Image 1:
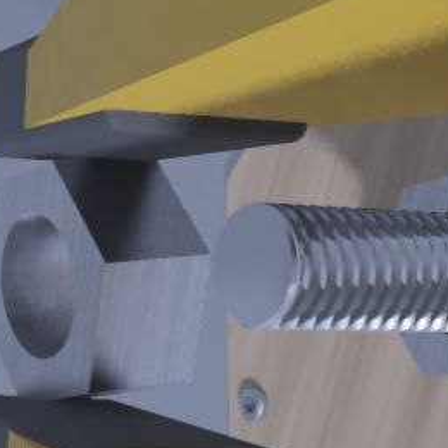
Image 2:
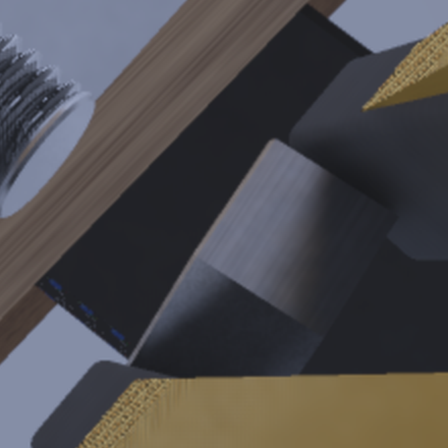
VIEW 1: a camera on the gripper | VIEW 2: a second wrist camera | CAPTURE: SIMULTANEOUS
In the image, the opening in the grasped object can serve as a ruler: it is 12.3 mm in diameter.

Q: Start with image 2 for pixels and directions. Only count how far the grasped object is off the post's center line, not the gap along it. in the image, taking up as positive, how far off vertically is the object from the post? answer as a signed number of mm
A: +1.5 mm
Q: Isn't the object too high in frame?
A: Yes
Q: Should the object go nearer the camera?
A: No
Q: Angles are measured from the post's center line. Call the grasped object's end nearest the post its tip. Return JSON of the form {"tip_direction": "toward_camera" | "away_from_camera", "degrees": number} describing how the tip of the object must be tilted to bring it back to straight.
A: {"tip_direction": "away_from_camera", "degrees": 4}
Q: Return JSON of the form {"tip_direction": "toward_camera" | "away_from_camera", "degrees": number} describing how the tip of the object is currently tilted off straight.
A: {"tip_direction": "toward_camera", "degrees": 4}
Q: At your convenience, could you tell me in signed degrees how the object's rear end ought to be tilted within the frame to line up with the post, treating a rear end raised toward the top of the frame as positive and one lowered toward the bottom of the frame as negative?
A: -6°
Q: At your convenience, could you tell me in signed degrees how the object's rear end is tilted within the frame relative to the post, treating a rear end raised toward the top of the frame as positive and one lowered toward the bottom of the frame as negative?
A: +6°
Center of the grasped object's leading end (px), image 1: (139, 276)
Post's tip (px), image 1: (251, 265)
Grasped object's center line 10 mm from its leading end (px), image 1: (38, 285)
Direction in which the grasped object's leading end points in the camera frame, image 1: [0.91, -0.06, 0.40]
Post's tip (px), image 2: (48, 159)
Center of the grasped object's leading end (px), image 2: (200, 253)
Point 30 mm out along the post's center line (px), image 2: (373, 415)
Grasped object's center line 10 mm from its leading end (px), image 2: (318, 329)
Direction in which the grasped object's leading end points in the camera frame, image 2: [-0.83, -0.54, 0.12]
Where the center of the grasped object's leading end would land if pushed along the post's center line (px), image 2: (58, 142)
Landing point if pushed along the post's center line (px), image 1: (259, 280)
